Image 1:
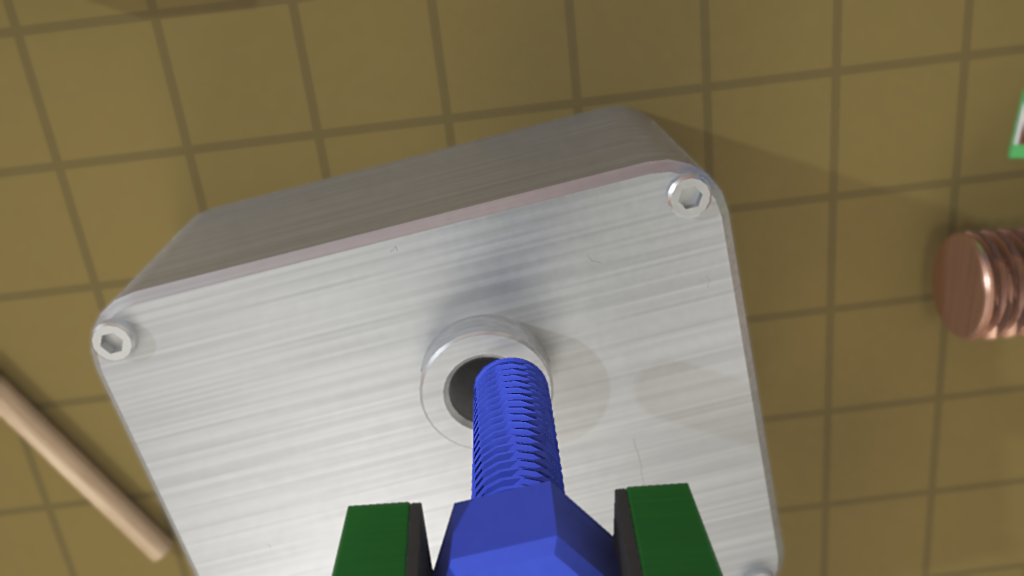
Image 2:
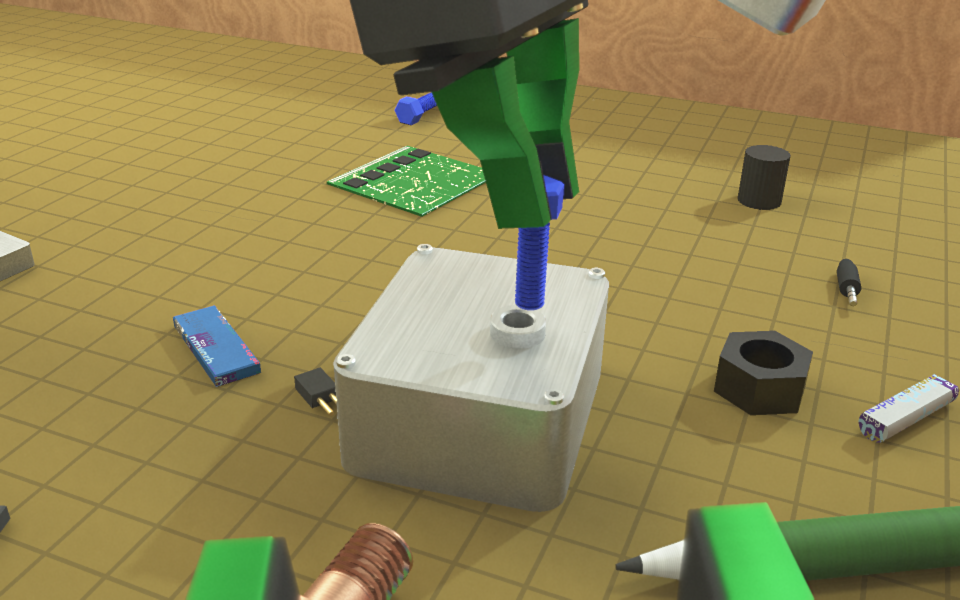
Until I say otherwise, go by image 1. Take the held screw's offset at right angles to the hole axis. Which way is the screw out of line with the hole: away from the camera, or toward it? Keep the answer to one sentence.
It is out of line toward the camera.
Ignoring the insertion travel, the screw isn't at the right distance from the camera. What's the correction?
Move it farther from the camera.
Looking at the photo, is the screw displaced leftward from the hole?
No
